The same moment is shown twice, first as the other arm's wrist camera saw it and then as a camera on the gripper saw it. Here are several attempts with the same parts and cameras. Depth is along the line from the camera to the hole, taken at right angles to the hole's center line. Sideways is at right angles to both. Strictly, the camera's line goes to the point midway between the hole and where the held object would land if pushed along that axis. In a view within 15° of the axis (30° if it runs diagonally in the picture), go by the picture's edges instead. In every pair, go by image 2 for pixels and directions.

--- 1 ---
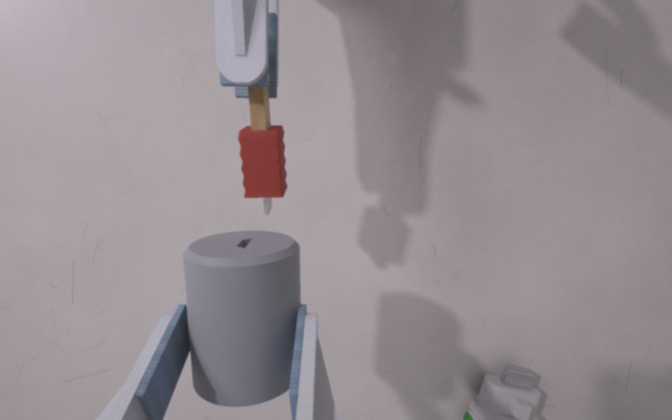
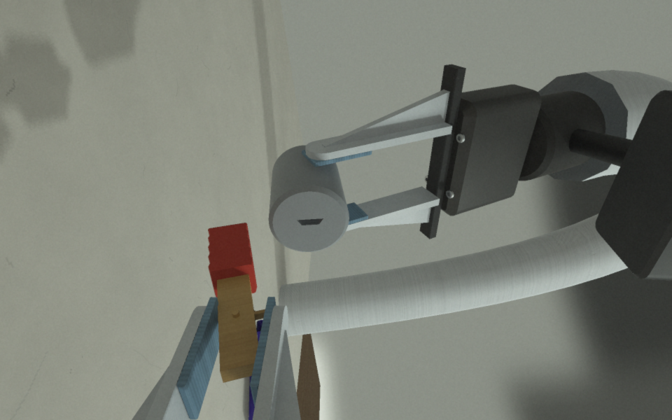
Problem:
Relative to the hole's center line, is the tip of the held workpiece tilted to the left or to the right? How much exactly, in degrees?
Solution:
9.9° left
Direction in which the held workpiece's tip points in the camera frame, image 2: [-0.28, -0.53, 0.80]

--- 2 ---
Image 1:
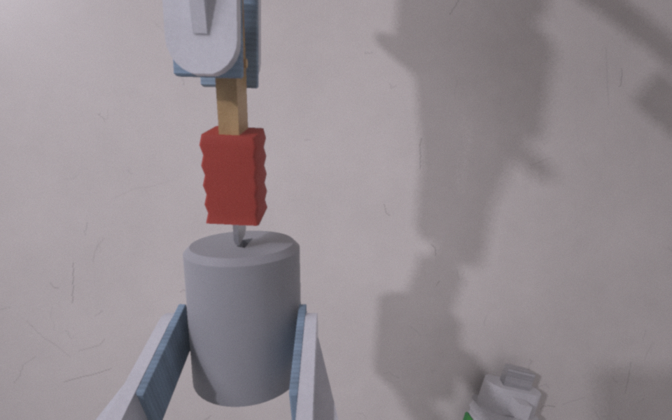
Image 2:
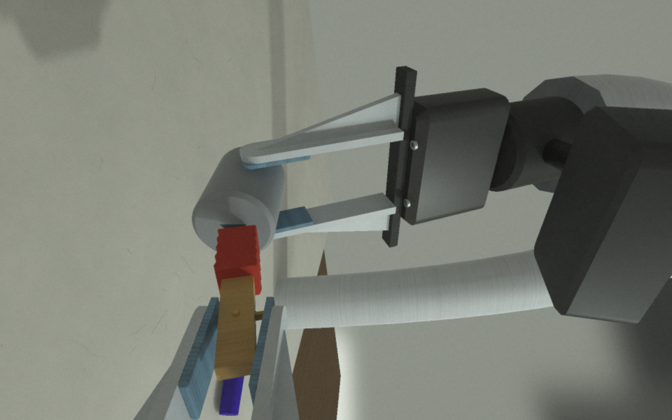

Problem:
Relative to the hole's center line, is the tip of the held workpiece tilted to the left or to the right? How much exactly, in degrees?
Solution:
9.2° left
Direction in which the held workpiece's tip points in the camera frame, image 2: [-0.20, -0.51, 0.84]

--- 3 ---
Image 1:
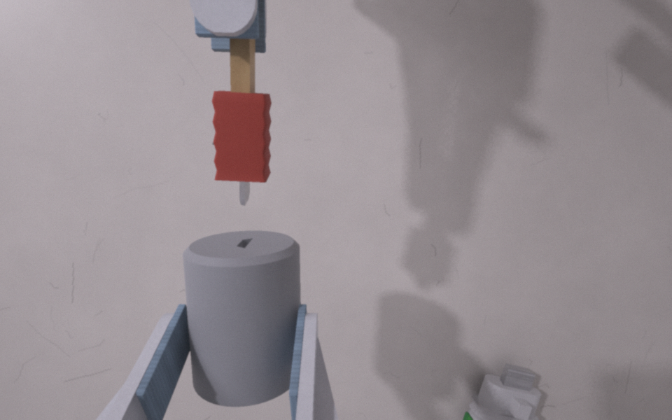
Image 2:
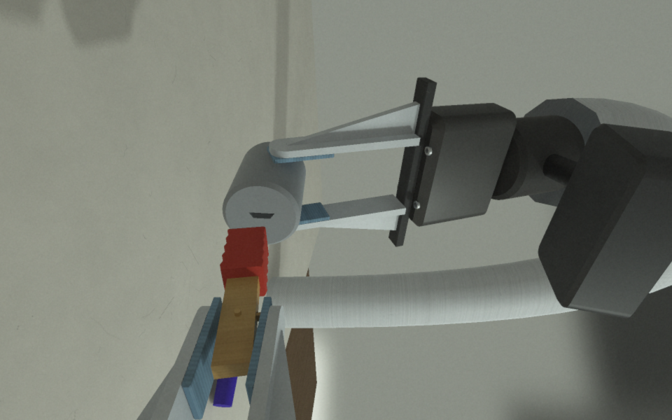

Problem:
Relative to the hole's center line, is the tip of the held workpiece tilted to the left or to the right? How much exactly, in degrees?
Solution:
5.6° left
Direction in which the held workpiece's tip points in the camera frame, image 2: [-0.13, -0.49, 0.86]

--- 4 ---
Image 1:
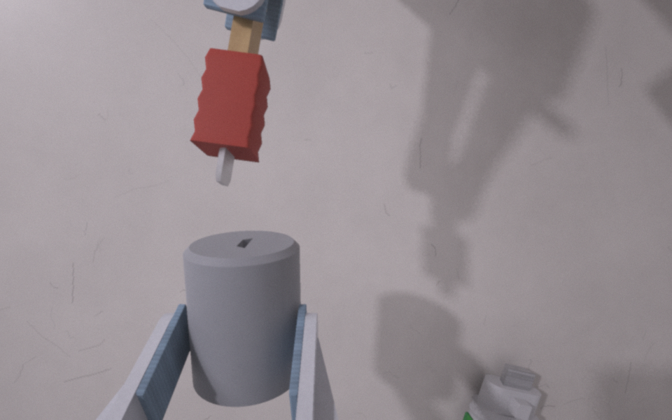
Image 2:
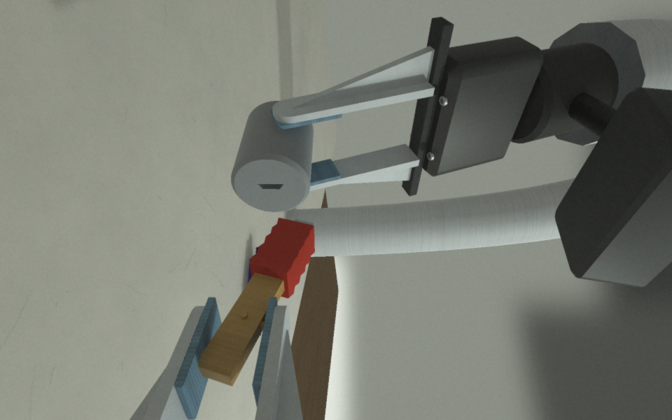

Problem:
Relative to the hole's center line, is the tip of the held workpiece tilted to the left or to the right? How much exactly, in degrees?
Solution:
18.8° right
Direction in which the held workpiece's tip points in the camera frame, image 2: [0.30, -0.59, 0.75]

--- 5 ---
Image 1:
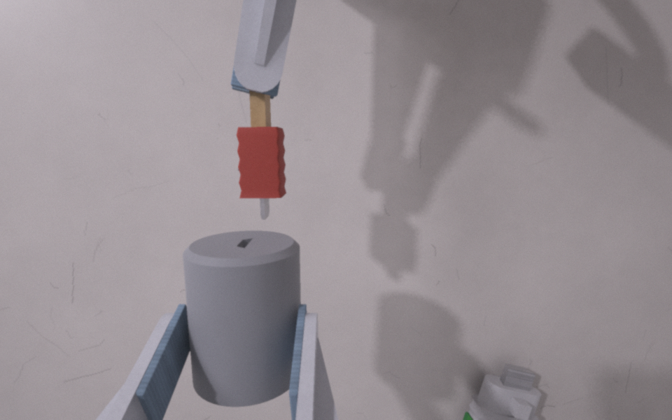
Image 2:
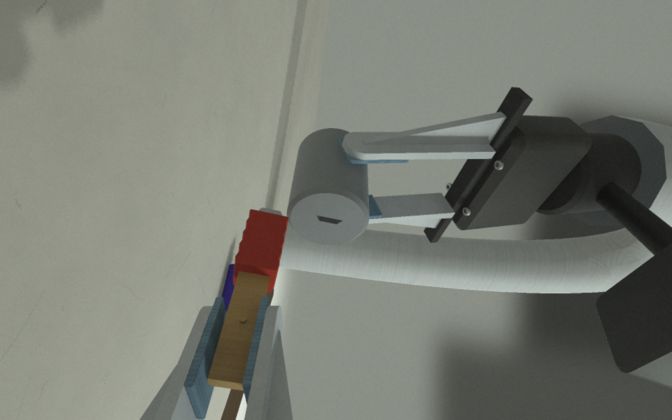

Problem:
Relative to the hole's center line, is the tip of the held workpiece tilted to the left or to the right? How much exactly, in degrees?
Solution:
0.9° right
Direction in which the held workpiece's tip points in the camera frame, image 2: [0.06, -0.70, 0.71]

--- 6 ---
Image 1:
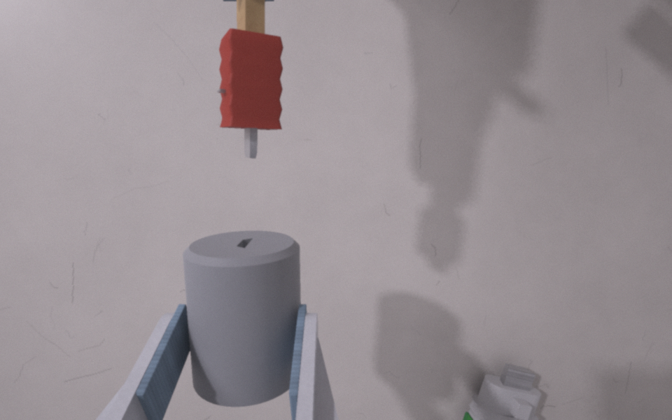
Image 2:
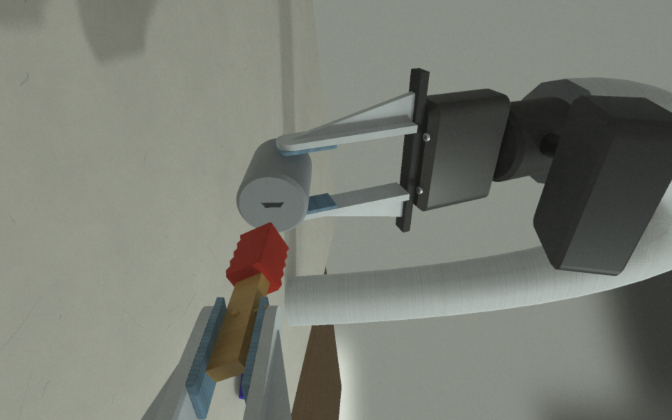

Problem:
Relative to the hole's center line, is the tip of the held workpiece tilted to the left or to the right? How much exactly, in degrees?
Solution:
1.3° right
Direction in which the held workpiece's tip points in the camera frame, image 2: [0.01, -0.50, 0.87]
